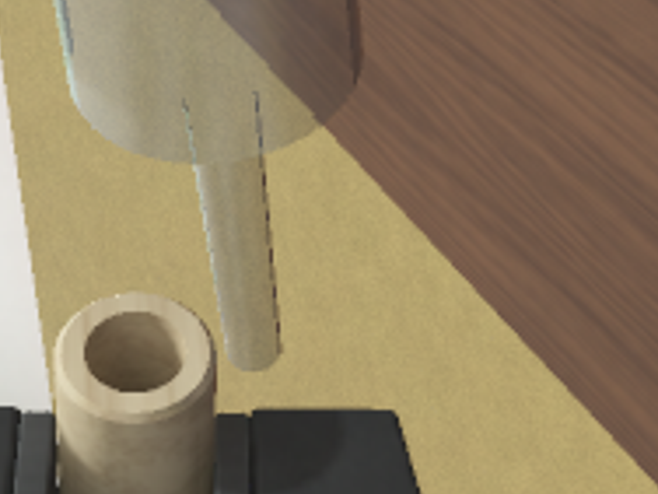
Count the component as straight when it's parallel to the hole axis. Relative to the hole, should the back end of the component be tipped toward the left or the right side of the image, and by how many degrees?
Toward the right side, 6.4 degrees
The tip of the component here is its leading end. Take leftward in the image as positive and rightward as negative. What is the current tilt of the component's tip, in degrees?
-6.4°
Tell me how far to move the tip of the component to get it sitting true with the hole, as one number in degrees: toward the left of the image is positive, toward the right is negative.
6.4°
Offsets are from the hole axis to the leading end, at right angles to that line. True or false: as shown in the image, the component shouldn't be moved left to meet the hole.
False
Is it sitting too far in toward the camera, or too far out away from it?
Too far in toward the camera
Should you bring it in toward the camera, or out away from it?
Out away from it
